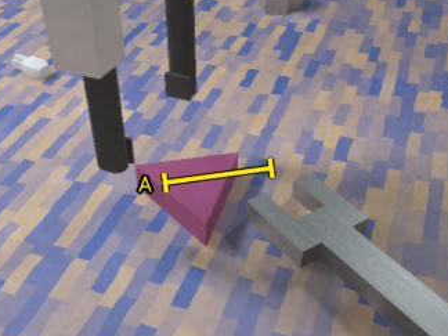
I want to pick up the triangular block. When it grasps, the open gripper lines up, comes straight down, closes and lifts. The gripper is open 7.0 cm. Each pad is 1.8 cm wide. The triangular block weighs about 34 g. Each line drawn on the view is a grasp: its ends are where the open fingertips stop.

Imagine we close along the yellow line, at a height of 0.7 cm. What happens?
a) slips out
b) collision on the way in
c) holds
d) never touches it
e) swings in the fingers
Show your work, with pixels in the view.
Open fingertips: (165, 182) and (271, 168)
Way in: a finger hits the triangular block at (144, 173).
Answer: b
